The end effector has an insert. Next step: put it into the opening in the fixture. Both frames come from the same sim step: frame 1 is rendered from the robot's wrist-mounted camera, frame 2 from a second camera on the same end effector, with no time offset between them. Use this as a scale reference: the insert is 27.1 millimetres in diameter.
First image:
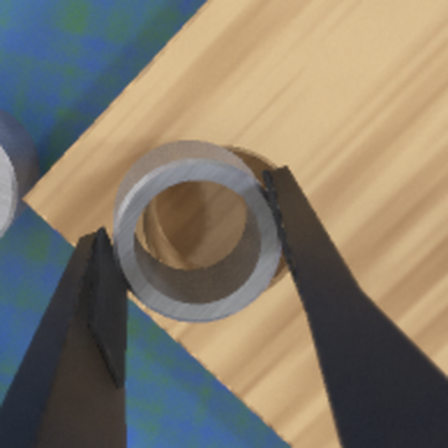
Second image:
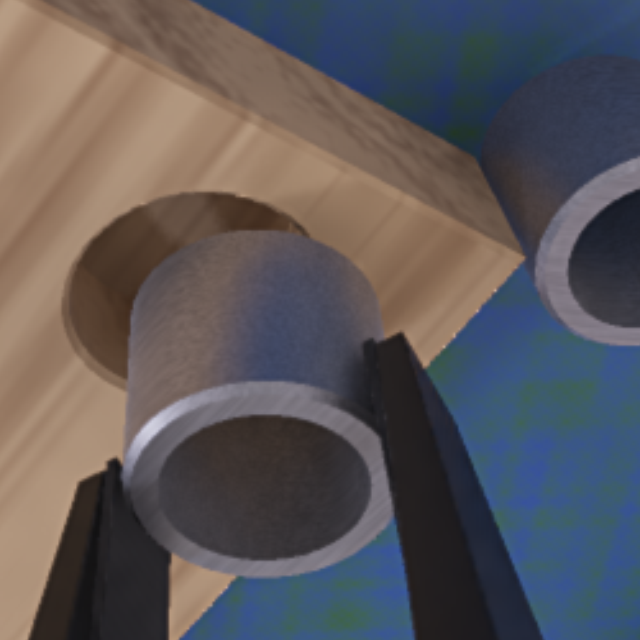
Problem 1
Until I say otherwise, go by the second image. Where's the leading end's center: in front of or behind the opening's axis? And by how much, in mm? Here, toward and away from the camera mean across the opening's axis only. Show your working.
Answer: The second image: leading end at [255, 325], opening at [195, 300]
The first image: leading end at [189, 214], opening at [223, 224]
Let g be the gap along the axis, d the offset away from the second image's camera, and s the offset to the right in the second image
s ≈ 5.9 mm
In the second image it looks 3.8 mm out along the axis: 0.67 g + 0.75 d - 0.02 s = 3.8
In the first image it looks -0.9 mm out along the axis: 0.26 g - 0.96 d + 0.14 s = -0.9
Solving: g = 2.9 mm, d = 2.6 mm
So: Behind, 2.6 mm
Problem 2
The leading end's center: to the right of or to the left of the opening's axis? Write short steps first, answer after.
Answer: Leading end at [255, 325], opening at [195, 300]
Gap along the axis ≈ 2.9 mm
Pushed straight in, it lands at [251, 307]
Its miss has a component of 53.8 px to the right
Scale that way ≈ 9.11 px/mm
Offset = 53.8 / 9.11 = 5.9 mm
So: Right
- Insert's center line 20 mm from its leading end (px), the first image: [197, 241]
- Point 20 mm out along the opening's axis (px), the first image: [219, 256]
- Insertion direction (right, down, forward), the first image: [0.13, -0.16, 0.98]
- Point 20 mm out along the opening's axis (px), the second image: [220, 442]
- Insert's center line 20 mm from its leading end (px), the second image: [263, 482]
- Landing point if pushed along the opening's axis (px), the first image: [190, 210]
